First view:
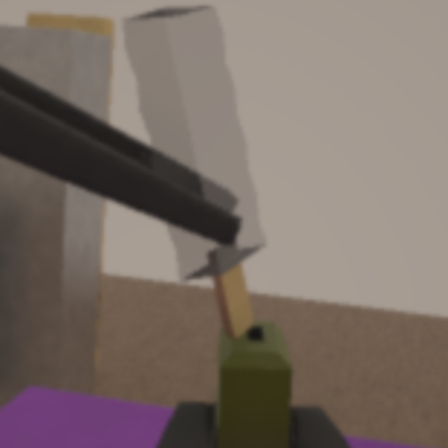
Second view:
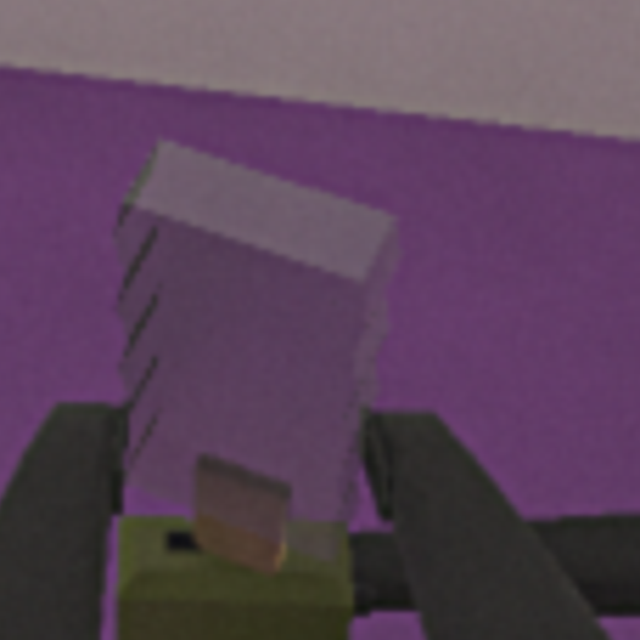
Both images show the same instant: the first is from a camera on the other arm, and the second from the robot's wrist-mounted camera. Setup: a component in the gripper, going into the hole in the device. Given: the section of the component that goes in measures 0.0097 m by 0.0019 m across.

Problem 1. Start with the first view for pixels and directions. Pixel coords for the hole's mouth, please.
(255, 333)
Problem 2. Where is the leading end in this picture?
(240, 332)
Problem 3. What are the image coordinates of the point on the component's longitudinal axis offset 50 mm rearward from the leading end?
(179, 53)
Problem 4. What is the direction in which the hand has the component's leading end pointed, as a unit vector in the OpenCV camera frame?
[0.23, 0.95, 0.23]
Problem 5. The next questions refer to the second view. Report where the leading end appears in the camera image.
(237, 556)
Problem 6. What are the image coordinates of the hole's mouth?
(216, 542)
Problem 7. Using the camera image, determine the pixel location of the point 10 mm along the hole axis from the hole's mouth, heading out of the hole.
(219, 474)
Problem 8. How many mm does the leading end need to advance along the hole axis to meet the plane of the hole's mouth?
1 mm
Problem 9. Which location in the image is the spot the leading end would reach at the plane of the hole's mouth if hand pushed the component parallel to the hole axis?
(237, 561)
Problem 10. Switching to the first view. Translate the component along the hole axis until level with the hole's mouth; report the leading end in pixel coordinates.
(240, 335)
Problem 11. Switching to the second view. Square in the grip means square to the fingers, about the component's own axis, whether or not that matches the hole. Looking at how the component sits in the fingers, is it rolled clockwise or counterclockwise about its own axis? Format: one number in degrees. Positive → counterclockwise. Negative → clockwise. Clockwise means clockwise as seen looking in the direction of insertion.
-23
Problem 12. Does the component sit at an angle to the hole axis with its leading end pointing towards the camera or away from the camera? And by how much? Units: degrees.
Away, 14 degrees
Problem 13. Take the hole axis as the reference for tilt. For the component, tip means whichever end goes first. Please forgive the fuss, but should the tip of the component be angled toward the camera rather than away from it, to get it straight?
Yes
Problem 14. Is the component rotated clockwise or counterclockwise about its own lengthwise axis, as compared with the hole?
Clockwise
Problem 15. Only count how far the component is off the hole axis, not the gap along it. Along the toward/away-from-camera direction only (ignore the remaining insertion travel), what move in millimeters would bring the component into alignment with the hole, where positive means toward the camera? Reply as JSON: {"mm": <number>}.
{"mm": -3}
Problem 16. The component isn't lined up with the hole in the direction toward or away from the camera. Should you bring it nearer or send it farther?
Farther
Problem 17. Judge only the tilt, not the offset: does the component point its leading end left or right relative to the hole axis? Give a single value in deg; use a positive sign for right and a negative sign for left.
0
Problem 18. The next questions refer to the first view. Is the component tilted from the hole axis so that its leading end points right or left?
Right
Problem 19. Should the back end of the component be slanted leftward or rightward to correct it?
It should be slanted rightward.
